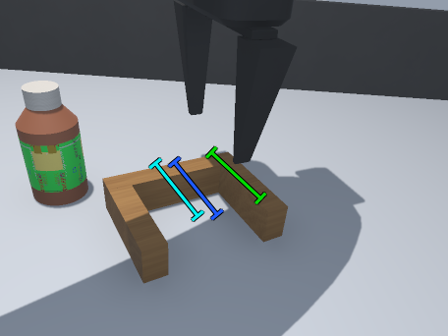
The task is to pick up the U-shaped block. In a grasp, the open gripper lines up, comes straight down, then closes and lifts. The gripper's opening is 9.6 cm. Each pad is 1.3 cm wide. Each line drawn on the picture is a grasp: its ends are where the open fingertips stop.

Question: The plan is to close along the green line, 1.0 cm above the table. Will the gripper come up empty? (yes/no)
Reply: yes
